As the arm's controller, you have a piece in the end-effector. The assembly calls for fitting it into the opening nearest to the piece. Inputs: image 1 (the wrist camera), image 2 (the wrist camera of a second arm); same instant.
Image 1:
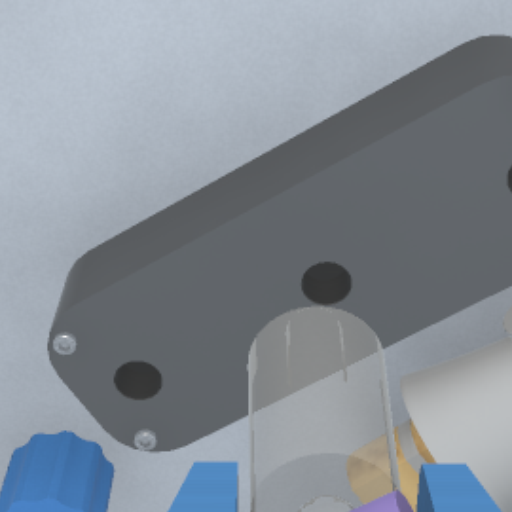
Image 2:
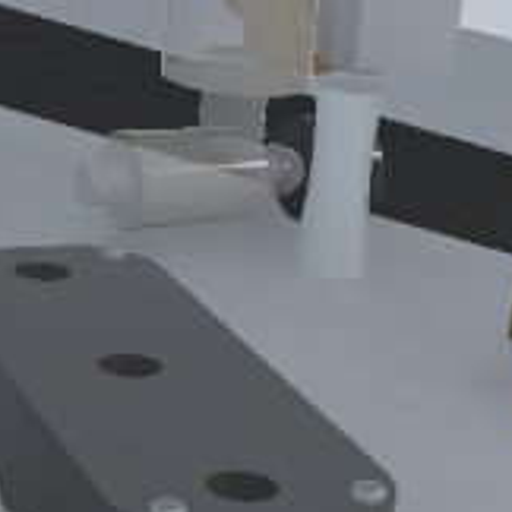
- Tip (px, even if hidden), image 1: [313, 330]
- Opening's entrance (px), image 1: [326, 283]
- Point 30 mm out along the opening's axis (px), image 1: [336, 391]
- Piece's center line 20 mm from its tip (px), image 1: [320, 419]
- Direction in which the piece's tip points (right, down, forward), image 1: [0.00, -0.44, 0.90]
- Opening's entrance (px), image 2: [129, 365]
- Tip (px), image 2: [230, 144]
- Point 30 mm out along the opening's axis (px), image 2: [143, 136]
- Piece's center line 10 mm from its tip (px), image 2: [237, 62]
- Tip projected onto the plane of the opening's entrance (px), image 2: [211, 367]
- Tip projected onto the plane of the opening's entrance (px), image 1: [306, 230]
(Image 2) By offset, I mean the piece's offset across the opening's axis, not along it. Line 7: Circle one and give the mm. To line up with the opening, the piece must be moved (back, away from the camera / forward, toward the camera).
Forward, toward the camera, 2 mm
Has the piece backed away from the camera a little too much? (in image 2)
Yes
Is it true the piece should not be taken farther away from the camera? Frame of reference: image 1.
No
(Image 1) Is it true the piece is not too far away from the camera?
Yes
